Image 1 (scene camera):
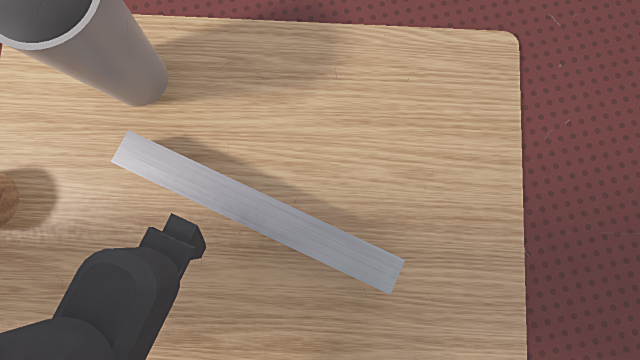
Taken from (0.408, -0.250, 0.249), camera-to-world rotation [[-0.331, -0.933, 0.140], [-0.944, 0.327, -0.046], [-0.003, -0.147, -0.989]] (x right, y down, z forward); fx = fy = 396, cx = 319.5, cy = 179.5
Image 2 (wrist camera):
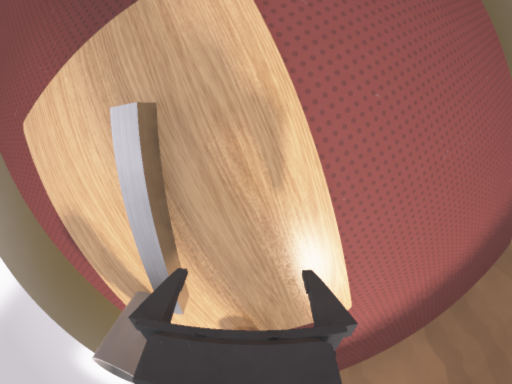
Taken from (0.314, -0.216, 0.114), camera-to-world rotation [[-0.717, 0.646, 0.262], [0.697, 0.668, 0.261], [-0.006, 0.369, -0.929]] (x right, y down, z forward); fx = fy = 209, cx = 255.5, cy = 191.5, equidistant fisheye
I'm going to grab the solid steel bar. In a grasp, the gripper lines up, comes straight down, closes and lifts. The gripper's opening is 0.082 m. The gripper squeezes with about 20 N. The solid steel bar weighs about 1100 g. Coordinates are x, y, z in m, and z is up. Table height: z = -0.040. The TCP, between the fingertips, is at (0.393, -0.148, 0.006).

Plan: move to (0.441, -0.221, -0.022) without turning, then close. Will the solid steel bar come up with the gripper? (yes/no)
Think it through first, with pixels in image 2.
Open fingertips: (109, 224) and (189, 228)
Their height above the table: 0.018 m
Way in: clear.
The fingers overlap it by 0.011 m from their tips.
Width at the pads: 0.023 m
Once gripped, the pads press on it head-on.
Weight: about 1100 g
Center of mass: (152, 227), 0.003 m horizontally from the middle of where it's gripped
The pads can hold that.
Answer: yes
